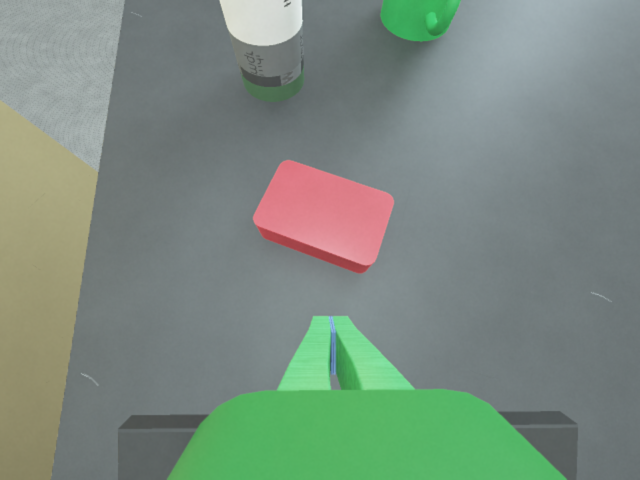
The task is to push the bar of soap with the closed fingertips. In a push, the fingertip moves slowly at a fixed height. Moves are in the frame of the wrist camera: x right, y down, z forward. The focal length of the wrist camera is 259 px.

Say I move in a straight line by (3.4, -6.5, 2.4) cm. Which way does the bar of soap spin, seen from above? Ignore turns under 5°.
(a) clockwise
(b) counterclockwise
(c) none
b

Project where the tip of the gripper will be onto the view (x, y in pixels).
(377, 228)

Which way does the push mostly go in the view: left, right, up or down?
up

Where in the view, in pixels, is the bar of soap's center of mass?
(324, 216)

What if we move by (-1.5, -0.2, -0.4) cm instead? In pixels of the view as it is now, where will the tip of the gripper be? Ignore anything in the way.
(305, 333)

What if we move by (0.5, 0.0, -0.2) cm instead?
(339, 335)
